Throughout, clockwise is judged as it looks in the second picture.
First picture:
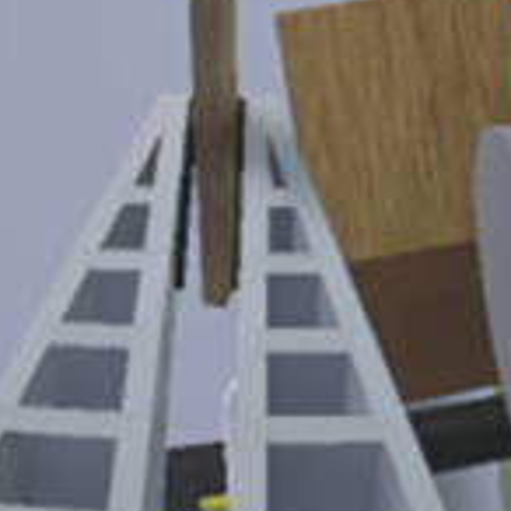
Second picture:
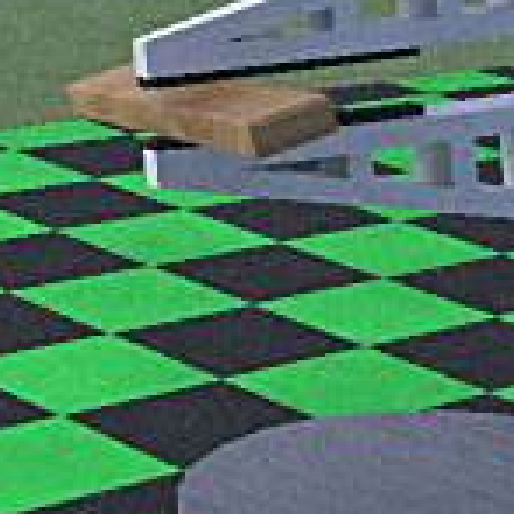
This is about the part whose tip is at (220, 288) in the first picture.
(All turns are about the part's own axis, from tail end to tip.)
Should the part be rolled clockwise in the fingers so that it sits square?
Yes
